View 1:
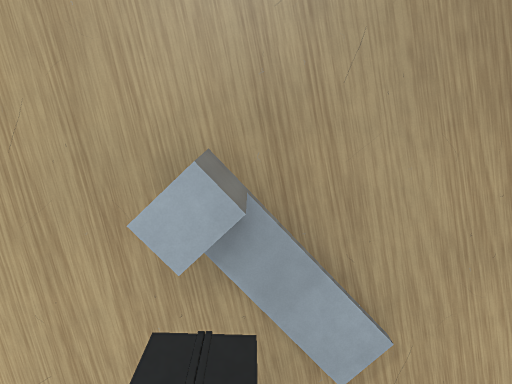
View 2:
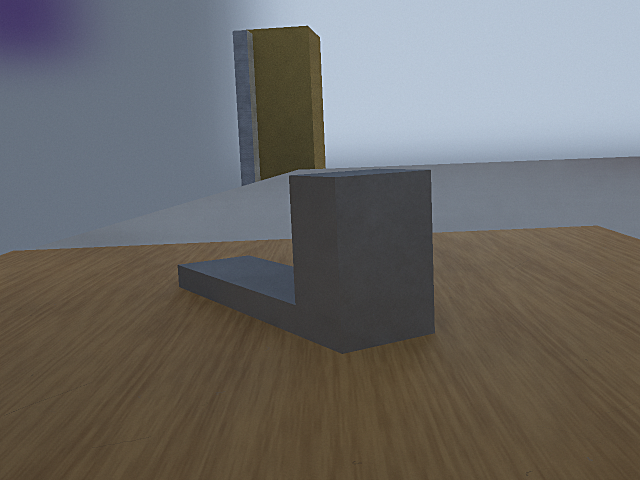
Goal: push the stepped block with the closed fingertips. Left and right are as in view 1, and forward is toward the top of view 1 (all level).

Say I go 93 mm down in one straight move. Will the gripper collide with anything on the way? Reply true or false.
true
